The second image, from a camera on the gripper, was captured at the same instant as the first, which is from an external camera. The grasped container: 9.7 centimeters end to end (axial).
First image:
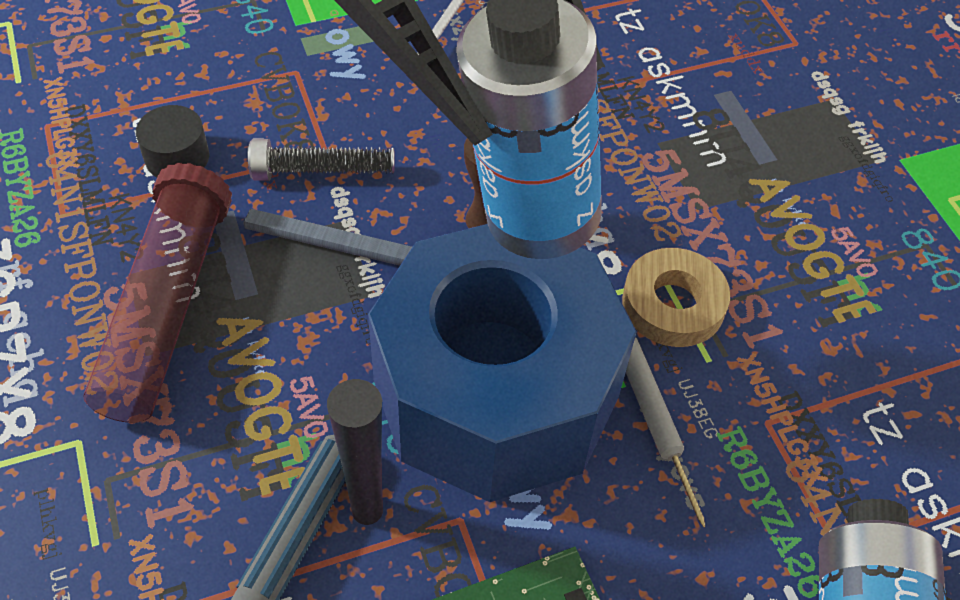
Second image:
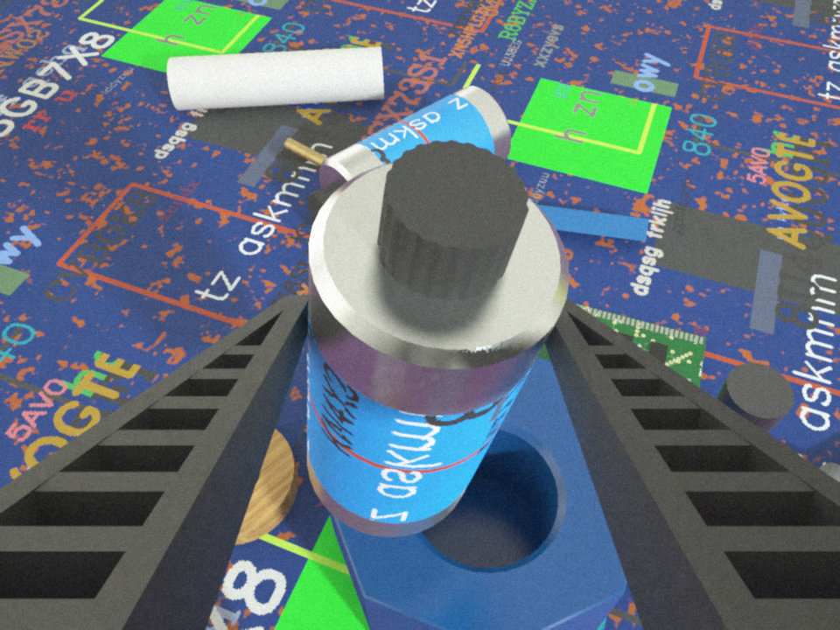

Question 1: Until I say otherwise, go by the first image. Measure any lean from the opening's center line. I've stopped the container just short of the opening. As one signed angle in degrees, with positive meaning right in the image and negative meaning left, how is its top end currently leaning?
-8°
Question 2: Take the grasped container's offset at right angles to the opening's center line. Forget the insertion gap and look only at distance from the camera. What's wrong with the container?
Too far from the camera.
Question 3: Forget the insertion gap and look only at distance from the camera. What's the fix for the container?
Move it toward the camera.
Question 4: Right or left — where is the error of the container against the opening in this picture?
Right
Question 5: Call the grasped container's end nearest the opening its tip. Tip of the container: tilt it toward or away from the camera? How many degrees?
Toward, 3°
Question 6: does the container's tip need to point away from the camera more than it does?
no
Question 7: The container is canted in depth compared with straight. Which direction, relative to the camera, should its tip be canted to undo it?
Toward the camera
